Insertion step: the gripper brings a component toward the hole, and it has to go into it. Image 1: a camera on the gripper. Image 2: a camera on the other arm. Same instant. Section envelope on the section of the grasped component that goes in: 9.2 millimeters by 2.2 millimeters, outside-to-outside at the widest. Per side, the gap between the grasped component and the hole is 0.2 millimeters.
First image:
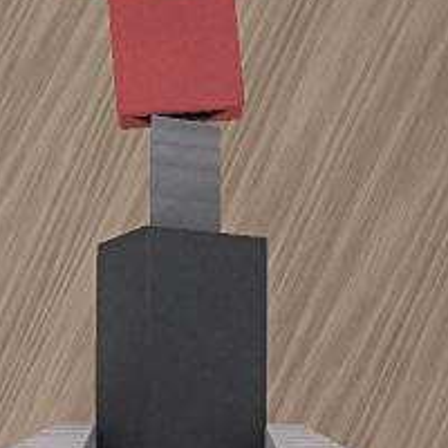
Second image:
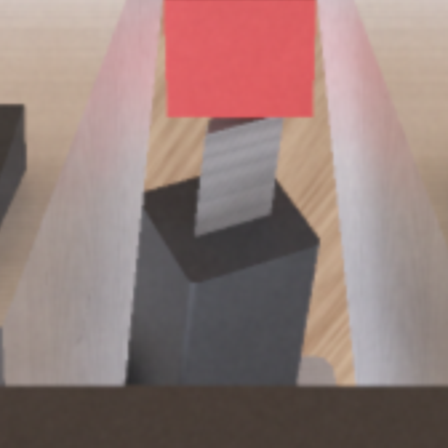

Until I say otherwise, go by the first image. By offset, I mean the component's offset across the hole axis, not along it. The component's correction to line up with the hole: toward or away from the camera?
Away
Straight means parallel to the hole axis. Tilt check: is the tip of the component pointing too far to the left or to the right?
right
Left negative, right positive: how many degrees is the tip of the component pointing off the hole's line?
5°
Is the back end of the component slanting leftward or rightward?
It slants leftward.
